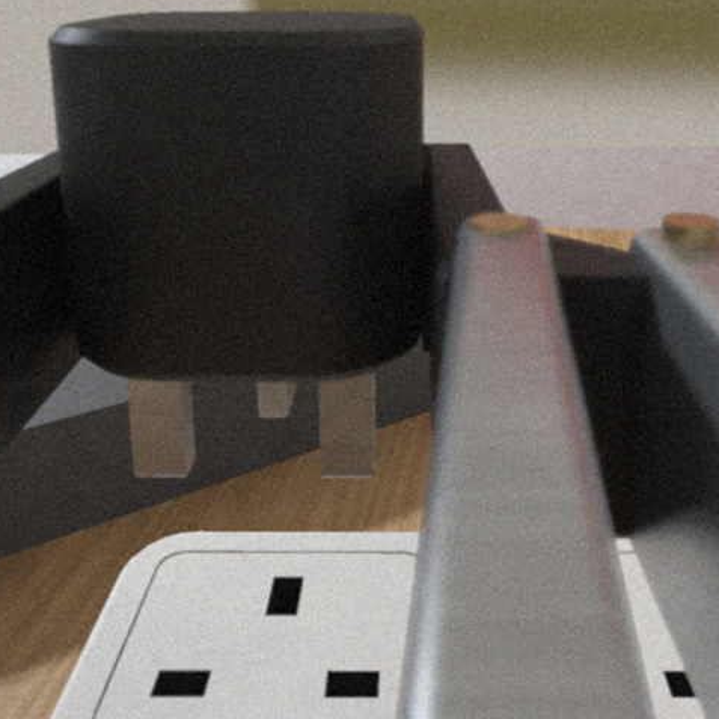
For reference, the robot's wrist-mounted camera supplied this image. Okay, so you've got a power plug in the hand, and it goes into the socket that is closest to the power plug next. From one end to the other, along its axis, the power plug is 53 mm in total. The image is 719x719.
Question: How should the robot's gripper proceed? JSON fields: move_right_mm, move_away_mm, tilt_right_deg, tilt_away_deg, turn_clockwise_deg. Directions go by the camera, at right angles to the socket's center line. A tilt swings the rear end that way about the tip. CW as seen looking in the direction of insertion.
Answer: {"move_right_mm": 0.0, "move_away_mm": 0.0, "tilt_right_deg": 0, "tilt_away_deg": 0, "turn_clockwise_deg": 0}

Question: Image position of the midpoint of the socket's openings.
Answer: (277, 631)

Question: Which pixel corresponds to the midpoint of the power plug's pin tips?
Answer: (269, 432)

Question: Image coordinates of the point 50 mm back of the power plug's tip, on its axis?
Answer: (254, 43)

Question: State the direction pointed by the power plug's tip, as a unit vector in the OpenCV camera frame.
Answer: [0.00, 0.97, 0.24]

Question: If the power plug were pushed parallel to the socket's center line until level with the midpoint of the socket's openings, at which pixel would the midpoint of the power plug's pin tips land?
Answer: (277, 631)

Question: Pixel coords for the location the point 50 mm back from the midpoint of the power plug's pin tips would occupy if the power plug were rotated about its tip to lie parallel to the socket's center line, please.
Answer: (253, 44)

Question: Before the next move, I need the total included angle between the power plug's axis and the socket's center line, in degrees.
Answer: 0°
